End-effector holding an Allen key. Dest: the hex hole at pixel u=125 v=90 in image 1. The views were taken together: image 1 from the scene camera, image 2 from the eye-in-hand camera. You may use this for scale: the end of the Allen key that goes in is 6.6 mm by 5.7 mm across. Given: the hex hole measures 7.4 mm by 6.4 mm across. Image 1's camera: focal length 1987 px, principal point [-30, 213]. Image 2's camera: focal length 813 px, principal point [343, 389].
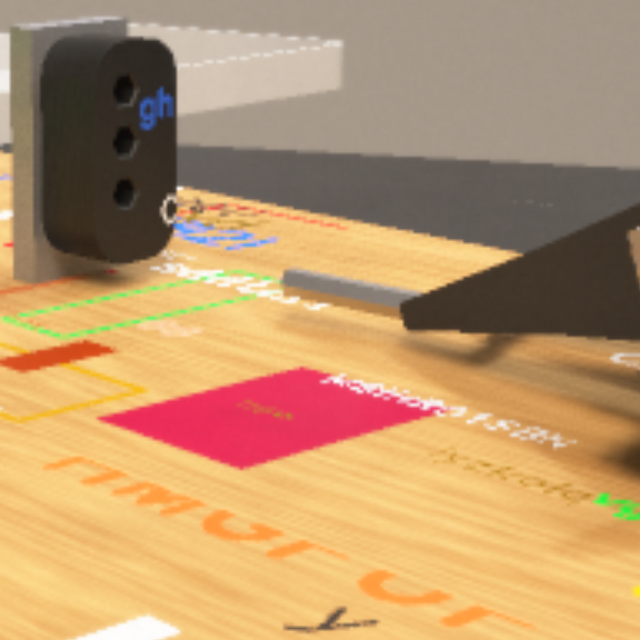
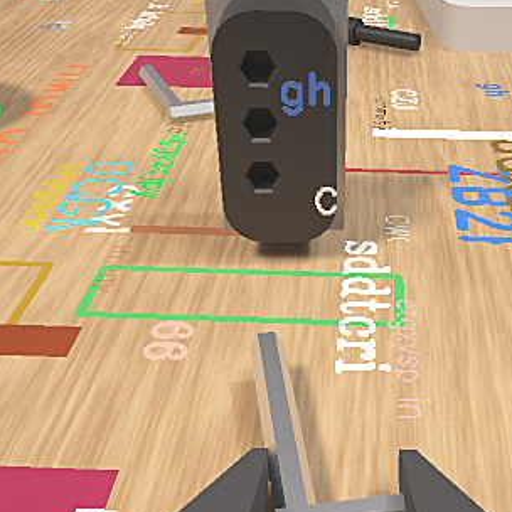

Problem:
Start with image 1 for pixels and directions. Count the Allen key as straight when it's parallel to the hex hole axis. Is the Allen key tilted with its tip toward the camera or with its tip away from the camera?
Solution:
It's tilted 9.0° with its tip toward the camera.
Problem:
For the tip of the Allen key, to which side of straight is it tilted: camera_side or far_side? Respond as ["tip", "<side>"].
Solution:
["tip", "camera_side"]
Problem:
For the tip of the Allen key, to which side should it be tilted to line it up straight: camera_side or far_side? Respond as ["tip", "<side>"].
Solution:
["tip", "far_side"]
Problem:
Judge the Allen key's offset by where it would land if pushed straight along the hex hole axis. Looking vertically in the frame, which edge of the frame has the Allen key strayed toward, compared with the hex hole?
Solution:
The bottom edge
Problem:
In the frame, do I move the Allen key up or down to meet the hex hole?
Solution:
up
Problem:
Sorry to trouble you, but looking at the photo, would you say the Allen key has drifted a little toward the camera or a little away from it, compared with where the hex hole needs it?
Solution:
away
